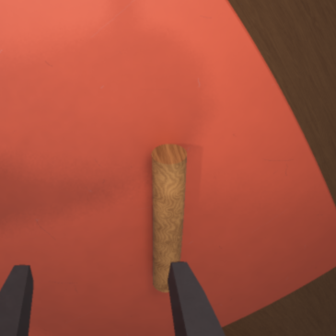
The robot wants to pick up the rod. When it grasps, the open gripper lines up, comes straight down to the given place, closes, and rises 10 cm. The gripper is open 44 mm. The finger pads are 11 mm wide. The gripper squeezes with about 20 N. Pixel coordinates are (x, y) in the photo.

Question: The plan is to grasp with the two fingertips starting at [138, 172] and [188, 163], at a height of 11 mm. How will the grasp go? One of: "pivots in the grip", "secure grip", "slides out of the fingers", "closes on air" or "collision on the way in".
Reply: secure grip
